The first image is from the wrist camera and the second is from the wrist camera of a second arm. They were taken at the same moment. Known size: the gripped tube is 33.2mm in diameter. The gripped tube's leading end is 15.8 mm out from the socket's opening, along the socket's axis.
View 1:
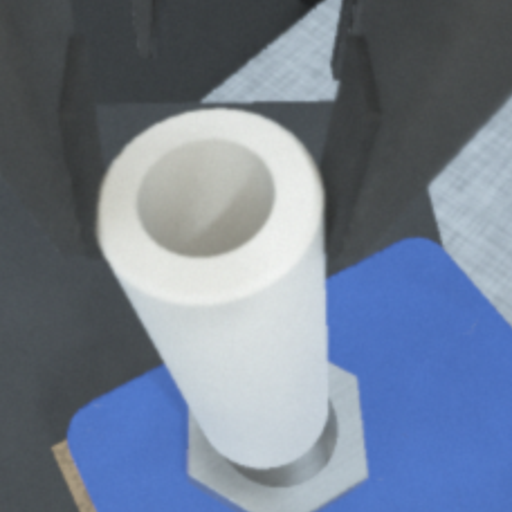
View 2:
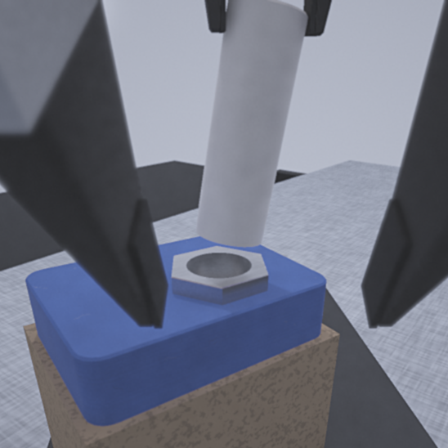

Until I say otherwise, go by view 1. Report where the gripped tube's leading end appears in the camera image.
[261, 399]

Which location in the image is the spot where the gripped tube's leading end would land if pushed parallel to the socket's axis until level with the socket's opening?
[256, 420]

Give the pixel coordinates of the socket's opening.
[275, 423]

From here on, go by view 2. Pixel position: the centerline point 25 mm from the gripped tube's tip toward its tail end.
[237, 184]

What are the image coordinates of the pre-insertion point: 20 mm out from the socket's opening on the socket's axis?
[218, 226]

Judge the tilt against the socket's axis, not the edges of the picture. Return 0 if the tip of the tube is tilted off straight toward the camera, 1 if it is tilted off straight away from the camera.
0

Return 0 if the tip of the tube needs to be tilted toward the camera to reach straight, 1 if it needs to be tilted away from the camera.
1

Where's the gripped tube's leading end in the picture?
[229, 235]

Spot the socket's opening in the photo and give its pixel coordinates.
[219, 264]

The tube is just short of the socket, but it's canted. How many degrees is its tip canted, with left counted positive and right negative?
+9°

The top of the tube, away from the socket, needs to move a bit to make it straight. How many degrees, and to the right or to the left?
9° to the left

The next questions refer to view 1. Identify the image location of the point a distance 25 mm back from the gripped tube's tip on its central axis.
[252, 366]

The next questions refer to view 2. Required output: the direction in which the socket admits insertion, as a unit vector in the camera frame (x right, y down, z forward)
[-0.02, 0.89, 0.45]

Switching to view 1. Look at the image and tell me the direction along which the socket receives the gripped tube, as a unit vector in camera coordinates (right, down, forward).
[0.00, 0.57, 0.82]

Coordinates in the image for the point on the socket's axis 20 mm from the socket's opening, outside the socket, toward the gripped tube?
[283, 397]

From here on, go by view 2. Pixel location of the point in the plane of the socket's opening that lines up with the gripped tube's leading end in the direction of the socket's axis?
[229, 264]

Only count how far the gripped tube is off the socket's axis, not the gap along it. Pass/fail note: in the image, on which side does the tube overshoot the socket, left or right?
Right

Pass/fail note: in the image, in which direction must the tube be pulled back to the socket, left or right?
Left
